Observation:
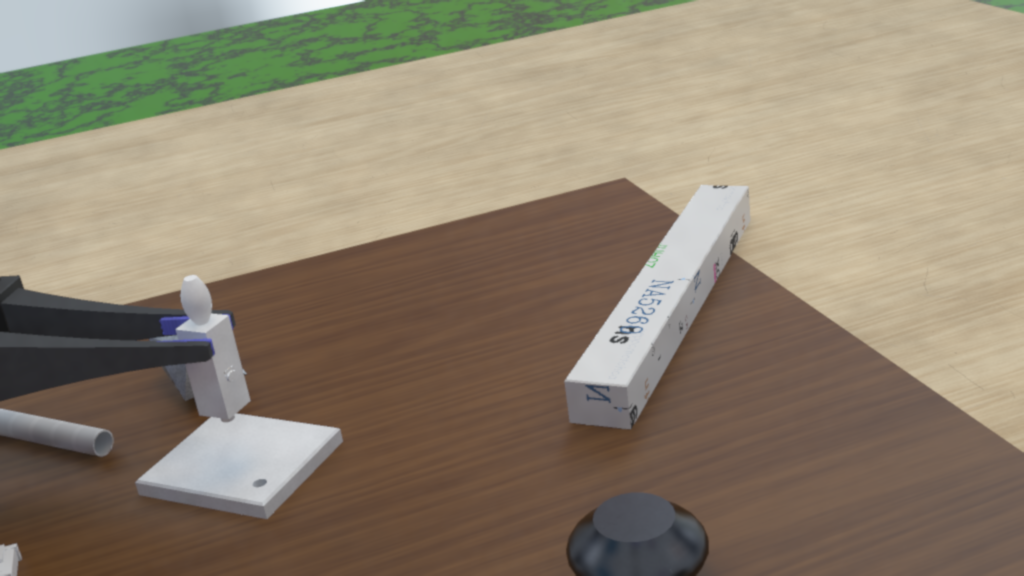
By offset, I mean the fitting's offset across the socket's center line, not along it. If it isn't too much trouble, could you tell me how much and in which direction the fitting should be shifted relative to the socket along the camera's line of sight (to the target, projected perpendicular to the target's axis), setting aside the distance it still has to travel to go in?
12.4 mm toward the camera

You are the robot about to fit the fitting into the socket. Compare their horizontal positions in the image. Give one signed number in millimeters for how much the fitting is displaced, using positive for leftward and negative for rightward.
+5.1 mm
